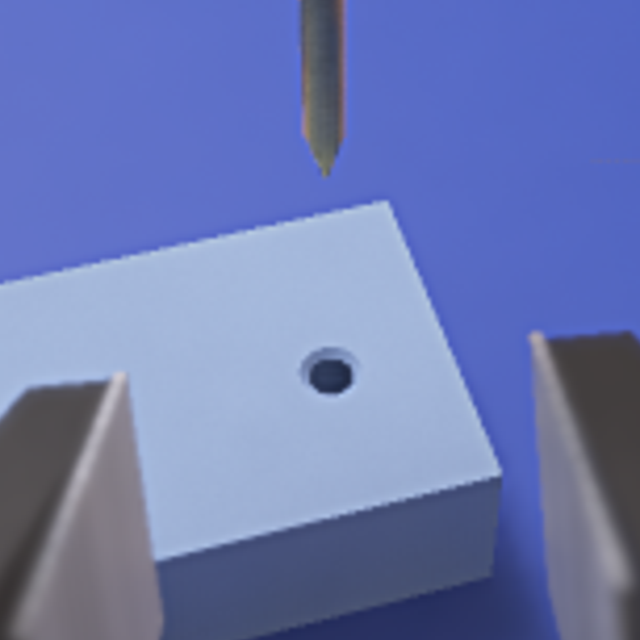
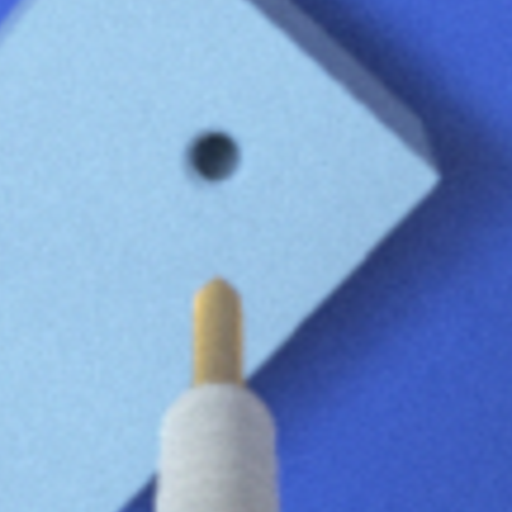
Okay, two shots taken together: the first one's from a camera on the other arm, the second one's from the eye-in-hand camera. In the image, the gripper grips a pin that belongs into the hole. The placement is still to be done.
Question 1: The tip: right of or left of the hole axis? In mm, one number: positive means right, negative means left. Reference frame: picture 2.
+0.2
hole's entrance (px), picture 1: (331,371)
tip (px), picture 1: (325,176)
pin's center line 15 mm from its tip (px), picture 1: (323,76)
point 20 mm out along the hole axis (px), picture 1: (328,270)
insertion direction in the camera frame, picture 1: [0.02, 0.66, 0.75]
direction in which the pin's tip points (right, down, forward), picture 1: [0.02, 0.66, 0.75]
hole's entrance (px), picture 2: (216,160)
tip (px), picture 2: (218,278)
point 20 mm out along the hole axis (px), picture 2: (216,217)
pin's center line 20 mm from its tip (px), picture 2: (218,360)
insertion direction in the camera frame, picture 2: [0.00, -0.52, 0.85]
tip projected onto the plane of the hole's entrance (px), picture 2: (218,163)
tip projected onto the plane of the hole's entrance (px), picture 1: (330,374)
